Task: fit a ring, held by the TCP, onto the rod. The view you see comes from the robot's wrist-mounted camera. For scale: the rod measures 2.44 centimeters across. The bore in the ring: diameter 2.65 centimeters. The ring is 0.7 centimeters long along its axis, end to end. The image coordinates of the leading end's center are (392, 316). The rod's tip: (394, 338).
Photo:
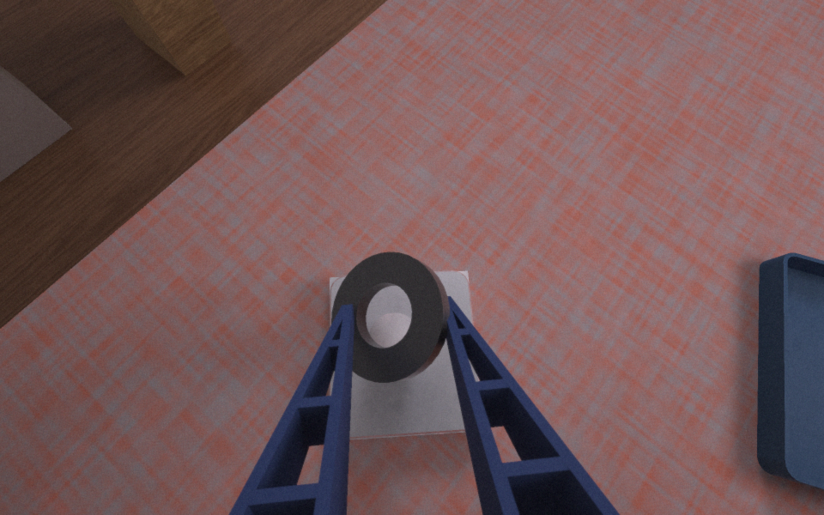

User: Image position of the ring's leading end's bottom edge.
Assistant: (392, 381)

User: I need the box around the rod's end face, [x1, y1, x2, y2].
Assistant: [368, 312, 420, 365]

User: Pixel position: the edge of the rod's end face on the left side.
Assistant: (368, 338)

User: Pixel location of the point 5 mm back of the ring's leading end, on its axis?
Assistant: (386, 315)

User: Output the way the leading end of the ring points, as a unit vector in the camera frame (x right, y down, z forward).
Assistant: [0.46, 0.22, 0.86]

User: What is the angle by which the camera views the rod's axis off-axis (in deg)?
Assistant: 6°

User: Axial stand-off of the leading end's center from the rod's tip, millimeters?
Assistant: Unclear when looking along the axis: roughly 10 to 29 mm. A look from the side would help.

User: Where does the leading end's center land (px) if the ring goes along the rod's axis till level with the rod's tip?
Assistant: (392, 322)

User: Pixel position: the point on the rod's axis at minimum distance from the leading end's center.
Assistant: (393, 333)

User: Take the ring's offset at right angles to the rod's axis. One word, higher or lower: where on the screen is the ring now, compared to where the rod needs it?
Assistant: higher

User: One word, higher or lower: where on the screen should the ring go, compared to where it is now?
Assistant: lower

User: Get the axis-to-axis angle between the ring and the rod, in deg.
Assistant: 29°
